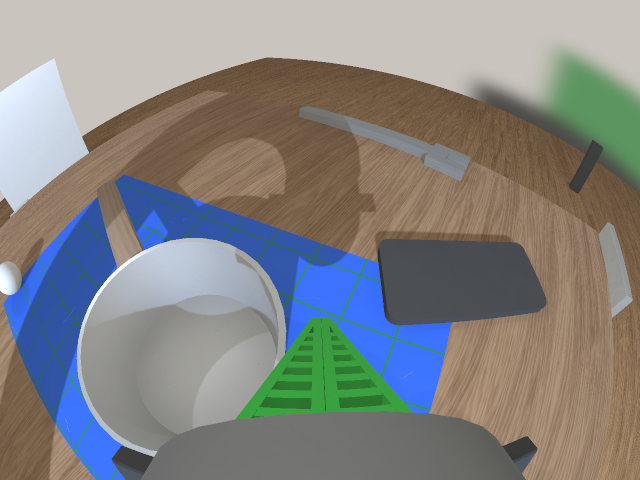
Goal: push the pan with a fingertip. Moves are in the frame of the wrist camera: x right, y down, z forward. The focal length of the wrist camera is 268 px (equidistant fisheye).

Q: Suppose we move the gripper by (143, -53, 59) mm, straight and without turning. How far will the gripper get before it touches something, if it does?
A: All the way

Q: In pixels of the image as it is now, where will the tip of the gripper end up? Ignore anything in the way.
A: (495, 225)

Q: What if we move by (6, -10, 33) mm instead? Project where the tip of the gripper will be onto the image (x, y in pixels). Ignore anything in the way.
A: (331, 291)
